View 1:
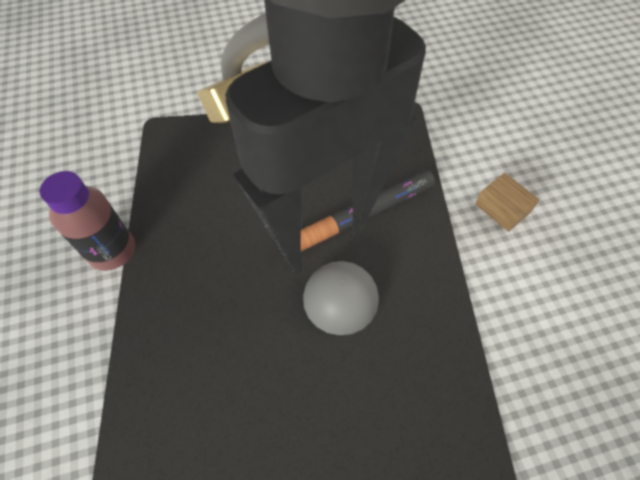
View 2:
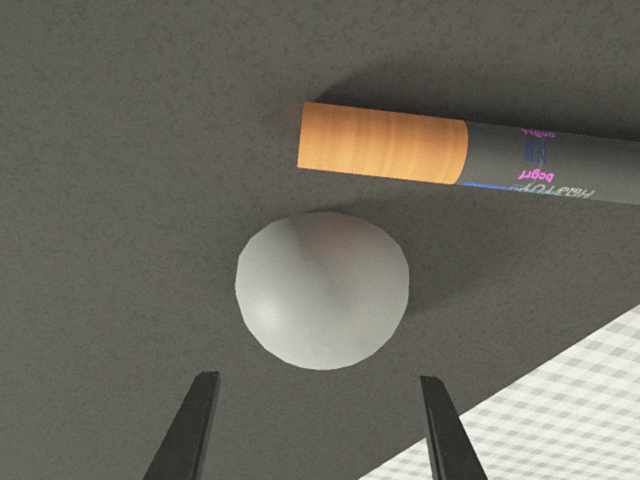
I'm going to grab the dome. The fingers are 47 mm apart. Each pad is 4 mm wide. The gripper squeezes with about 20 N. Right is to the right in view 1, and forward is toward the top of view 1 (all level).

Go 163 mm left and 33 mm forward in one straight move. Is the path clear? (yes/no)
no
